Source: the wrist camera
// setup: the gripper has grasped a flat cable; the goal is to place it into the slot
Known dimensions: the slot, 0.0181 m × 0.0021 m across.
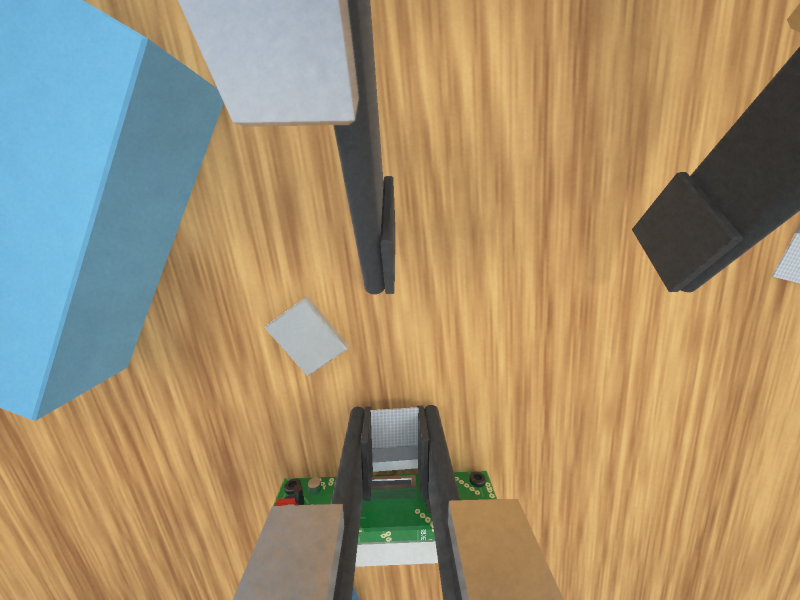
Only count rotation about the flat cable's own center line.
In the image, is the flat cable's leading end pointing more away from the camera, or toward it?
away

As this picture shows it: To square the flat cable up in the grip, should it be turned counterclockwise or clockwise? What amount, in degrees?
clockwise, 4°

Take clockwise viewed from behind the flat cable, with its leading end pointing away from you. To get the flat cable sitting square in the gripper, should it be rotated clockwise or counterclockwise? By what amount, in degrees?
clockwise, 4°
